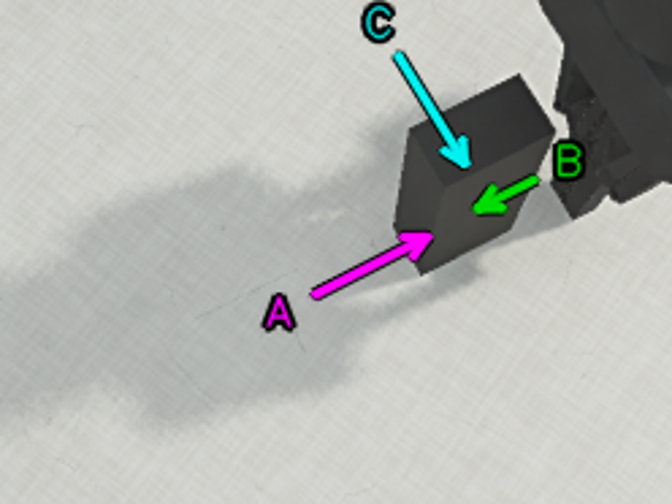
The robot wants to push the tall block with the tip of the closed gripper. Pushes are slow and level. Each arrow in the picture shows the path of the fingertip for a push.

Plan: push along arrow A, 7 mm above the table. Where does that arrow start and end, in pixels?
From (315, 294) to (427, 237)

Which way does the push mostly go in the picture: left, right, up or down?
right

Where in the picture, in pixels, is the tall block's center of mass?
(465, 185)

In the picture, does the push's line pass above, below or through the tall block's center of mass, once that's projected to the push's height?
Through it

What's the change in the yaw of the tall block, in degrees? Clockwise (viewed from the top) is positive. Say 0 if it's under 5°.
0
